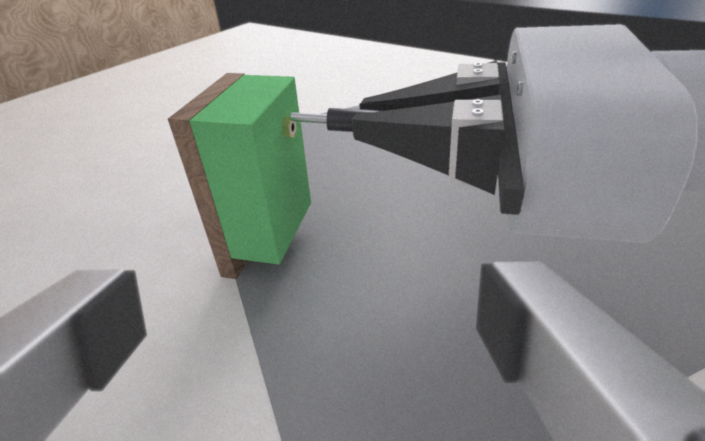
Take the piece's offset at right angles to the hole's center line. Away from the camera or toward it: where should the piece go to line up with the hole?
Away from it
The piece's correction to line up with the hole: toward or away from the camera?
Away
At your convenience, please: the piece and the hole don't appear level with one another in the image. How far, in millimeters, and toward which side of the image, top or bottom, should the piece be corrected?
Toward the bottom, 5 mm
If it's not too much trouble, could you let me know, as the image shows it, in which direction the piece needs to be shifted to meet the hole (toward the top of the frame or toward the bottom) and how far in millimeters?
Toward the bottom of the frame, 5 mm
